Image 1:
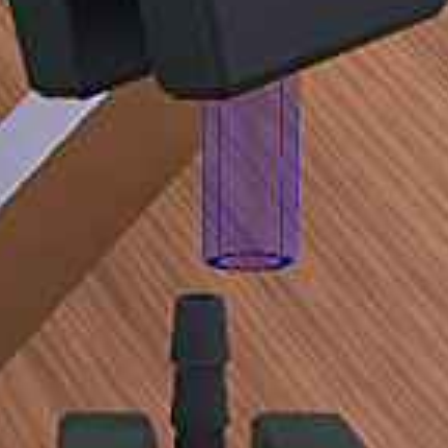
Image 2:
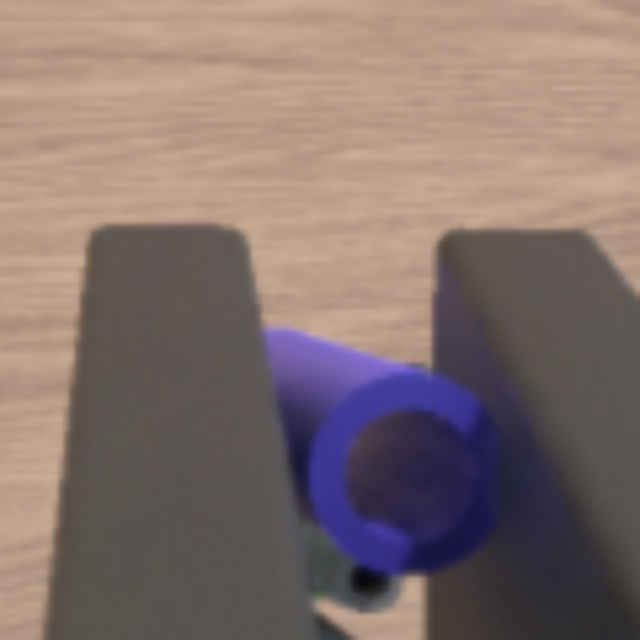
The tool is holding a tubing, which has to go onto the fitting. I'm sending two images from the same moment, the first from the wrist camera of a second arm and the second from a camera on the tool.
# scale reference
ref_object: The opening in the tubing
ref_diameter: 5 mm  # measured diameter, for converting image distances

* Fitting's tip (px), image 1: (199, 298)
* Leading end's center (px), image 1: (249, 261)
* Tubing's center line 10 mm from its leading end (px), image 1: (250, 133)
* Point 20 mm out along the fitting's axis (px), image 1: (199, 15)
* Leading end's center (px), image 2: (277, 399)
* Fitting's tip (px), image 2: (370, 579)
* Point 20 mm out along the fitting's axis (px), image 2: (437, 636)
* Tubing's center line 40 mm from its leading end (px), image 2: (404, 471)
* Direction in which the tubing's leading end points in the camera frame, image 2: [-0.06, 0.02, 1.00]
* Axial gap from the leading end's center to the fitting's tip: 0.6 mm
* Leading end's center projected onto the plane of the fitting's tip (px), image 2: (276, 398)
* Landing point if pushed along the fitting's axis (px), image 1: (249, 269)
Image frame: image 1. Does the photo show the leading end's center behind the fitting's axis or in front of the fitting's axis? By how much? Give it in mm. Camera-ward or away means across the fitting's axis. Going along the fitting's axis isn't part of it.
Behind, 10.0 mm
